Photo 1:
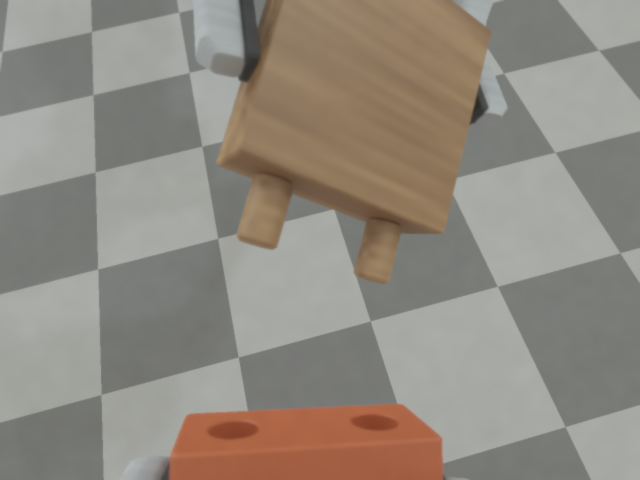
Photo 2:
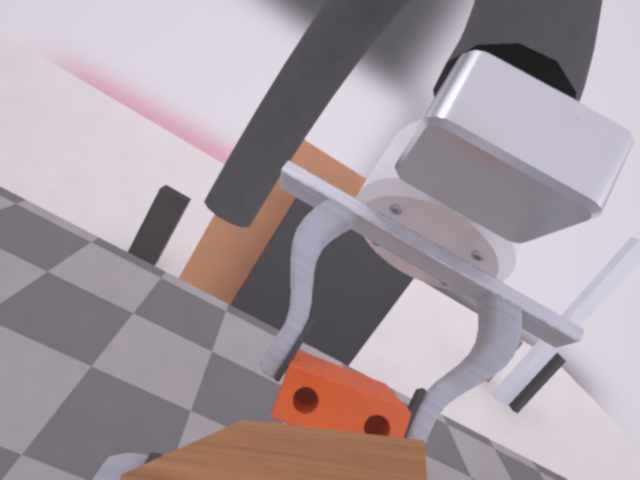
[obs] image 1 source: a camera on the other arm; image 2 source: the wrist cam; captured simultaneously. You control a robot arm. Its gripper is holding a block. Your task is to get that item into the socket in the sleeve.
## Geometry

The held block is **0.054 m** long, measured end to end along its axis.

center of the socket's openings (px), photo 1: (306, 424)
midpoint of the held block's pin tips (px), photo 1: (317, 263)
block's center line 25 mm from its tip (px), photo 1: (352, 131)
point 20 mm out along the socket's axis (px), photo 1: (307, 302)
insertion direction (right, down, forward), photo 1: [-0.01, 1.00, -0.06]
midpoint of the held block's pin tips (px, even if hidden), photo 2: (337, 449)
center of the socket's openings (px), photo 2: (341, 414)
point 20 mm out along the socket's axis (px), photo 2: (345, 435)
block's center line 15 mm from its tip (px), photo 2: (324, 467)
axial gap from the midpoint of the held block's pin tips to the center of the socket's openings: 27 mm
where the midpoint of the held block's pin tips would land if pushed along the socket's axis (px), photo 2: (332, 418)
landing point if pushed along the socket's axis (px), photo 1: (315, 419)

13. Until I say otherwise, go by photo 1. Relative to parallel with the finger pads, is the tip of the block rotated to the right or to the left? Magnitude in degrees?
left, 15°

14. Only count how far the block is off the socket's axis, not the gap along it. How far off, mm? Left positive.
-2 mm

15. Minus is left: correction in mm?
-2 mm

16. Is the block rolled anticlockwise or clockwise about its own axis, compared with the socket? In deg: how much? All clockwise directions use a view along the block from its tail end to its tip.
anticlockwise, 18°

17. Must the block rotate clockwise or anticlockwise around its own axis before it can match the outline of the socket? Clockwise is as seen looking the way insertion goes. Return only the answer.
clockwise

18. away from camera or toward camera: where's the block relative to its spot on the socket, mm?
away from camera, 2 mm

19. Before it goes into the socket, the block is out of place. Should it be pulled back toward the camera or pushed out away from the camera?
Pulled back

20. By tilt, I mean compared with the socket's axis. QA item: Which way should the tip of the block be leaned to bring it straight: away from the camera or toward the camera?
The tip should be leaned 3° away from the camera.

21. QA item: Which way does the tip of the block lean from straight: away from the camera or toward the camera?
The tip leans 3° toward the camera.

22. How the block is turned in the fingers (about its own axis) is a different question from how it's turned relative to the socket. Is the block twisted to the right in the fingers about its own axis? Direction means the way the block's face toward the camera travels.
yes

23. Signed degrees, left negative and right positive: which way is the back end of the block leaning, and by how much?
+14°

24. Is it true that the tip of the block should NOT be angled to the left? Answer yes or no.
yes
